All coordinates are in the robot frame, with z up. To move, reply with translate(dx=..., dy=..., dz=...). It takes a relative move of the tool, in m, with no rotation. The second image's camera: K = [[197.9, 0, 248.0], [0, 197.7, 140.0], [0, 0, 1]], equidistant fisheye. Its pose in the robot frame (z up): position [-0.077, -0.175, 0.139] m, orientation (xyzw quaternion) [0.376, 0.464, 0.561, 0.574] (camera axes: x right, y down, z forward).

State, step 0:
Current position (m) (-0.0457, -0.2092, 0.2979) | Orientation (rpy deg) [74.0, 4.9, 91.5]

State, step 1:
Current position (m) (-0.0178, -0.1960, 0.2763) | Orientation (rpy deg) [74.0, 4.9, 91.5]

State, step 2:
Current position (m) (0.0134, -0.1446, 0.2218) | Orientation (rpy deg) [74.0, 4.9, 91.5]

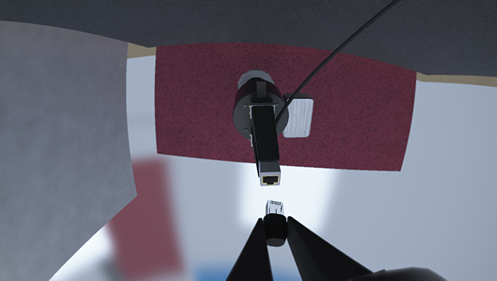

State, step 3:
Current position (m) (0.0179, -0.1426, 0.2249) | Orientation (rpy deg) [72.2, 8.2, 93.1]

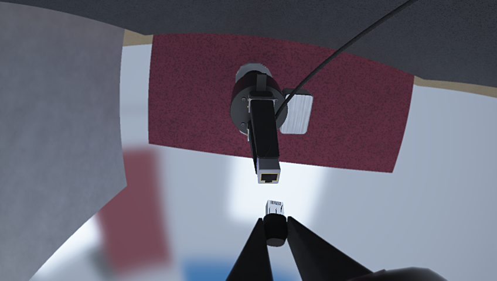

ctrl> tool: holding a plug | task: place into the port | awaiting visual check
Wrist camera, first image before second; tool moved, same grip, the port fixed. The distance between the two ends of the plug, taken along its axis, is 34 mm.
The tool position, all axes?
(0.0179, -0.1426, 0.2249)
